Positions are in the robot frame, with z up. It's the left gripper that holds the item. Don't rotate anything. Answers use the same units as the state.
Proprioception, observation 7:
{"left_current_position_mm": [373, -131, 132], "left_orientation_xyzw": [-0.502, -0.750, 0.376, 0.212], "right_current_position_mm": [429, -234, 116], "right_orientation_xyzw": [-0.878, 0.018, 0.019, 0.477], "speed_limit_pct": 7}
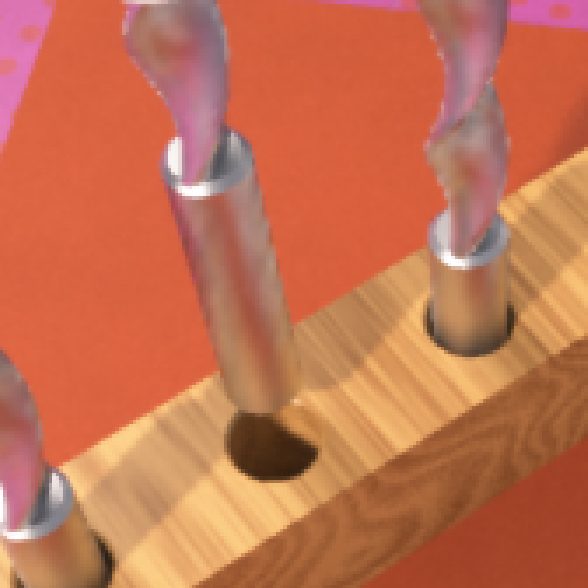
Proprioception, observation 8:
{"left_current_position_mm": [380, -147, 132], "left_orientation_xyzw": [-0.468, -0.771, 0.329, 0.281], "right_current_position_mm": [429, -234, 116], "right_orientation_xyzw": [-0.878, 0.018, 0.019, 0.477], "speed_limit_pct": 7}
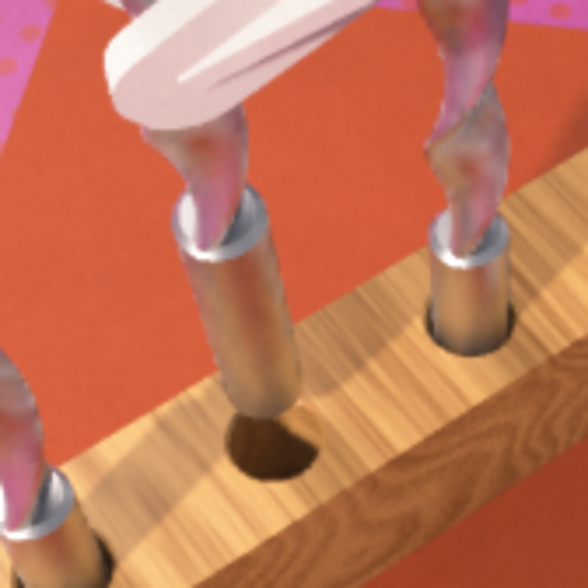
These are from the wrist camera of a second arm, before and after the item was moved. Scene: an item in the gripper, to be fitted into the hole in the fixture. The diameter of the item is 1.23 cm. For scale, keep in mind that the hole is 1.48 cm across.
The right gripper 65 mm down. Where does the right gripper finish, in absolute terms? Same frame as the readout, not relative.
[429, -234, 51]
